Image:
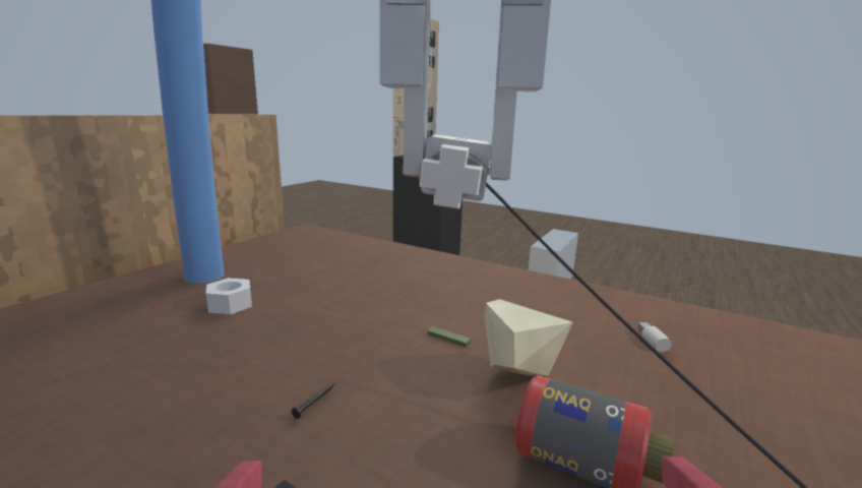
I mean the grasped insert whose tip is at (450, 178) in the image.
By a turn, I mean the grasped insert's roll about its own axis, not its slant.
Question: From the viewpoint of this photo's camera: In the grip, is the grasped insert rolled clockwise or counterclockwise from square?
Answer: clockwise
